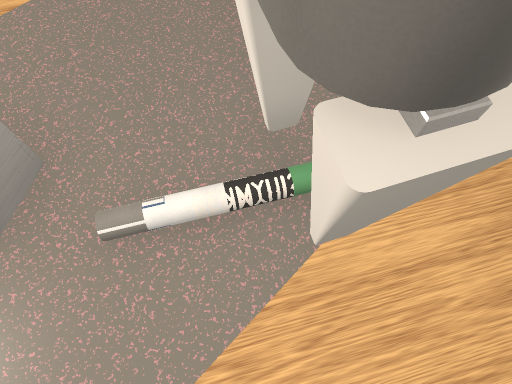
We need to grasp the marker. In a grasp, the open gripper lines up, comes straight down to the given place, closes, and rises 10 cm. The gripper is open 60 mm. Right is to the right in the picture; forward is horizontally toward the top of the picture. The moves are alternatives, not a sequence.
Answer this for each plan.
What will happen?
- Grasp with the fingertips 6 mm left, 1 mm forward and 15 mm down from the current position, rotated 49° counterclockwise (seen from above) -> It's held firmly, and lifts cleanly.
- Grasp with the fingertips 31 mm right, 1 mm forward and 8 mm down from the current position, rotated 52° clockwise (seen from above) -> It slips out as the fingers close.
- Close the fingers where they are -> The fingers miss it, and close on air.
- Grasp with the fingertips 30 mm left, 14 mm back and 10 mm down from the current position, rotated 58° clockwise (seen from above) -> A finger hits the marker on the way in.
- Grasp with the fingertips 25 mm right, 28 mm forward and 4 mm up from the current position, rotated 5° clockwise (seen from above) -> The fingers miss it, and close on air.
